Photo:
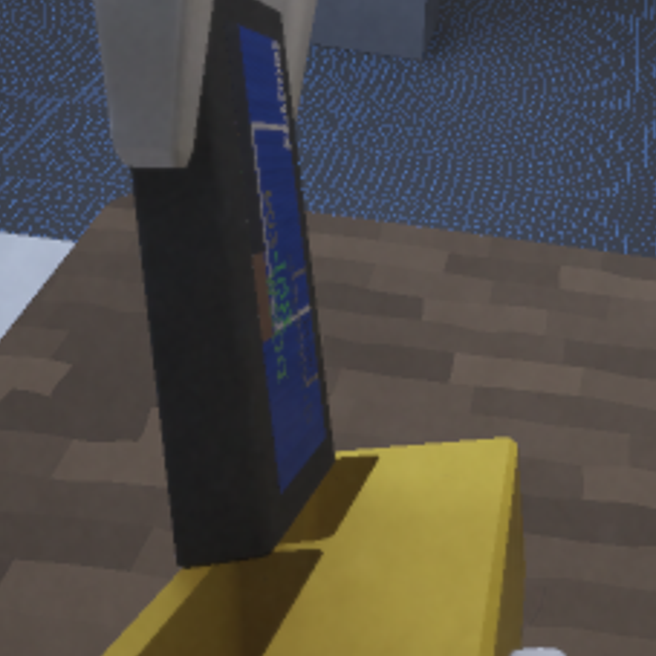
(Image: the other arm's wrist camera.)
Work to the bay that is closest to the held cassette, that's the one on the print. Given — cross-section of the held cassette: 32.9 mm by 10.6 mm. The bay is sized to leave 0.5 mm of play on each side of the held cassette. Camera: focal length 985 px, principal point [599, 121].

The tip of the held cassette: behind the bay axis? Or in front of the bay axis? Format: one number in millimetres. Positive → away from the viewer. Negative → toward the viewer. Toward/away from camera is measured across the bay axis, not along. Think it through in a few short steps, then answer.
Tip at [266, 510], bay at [315, 495]
Gap along the axis ≈ 0.7 mm
Pushed straight in, it lands at [267, 515]
Its miss has a component of 12.5 px toward the viewer
Scale that way ≈ 2.41 px/mm
Offset = 12.5 / 2.41 = 5.2 mm
Answer: -5.2
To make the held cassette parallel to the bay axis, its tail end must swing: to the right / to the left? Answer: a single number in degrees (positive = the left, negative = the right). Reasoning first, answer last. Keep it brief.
Tip at [266, 510]
50 mm back along its center line: [218, 107]
If it were straight, that would be at [245, 105]
The difference has a component of 26.6 px to the left
At about 8.53 px/mm, that's 26.6 / 8.53 = 3.1 mm
Its tail end leans asin(3.1 / 50) = 4° that way, so its tip points to the right
Answer: -4
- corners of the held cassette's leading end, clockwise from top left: [265, 474], [333, 464], [268, 556], [179, 570]
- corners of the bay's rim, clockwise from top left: [302, 460], [382, 453], [331, 539], [227, 549]
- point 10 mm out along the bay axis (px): [311, 417]
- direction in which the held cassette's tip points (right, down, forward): [0.13, 0.99, -0.03]
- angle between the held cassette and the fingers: 8°
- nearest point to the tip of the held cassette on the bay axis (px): [315, 489]
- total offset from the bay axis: 7.9 mm
